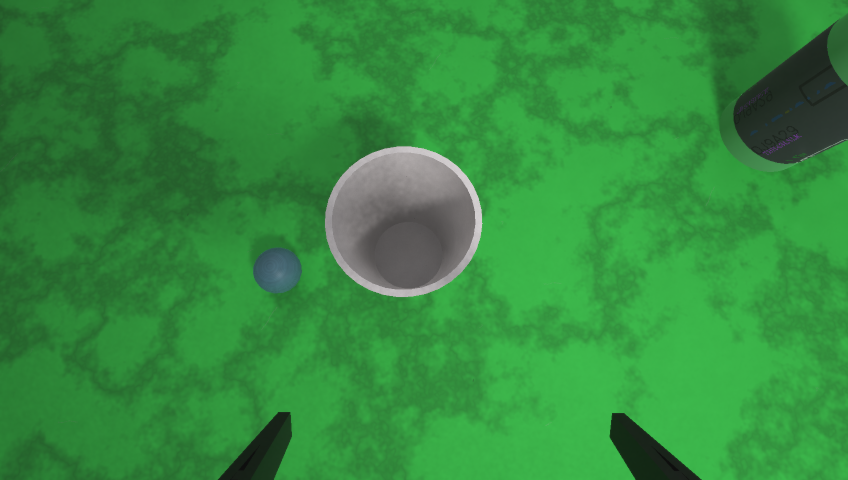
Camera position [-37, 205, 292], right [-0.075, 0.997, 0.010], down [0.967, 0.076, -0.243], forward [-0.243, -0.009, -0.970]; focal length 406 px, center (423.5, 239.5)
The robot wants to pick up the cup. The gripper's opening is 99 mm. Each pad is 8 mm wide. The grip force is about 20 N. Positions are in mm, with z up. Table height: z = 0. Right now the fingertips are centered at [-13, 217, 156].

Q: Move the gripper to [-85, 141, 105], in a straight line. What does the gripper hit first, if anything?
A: Nothing

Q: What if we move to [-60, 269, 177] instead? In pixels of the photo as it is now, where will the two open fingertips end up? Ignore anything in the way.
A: [477, 275] and [822, 277]

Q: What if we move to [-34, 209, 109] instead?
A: [313, 348] and [541, 349]

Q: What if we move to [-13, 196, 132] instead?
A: [256, 406] and [525, 407]

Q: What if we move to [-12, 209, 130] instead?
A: [292, 411] and [559, 412]
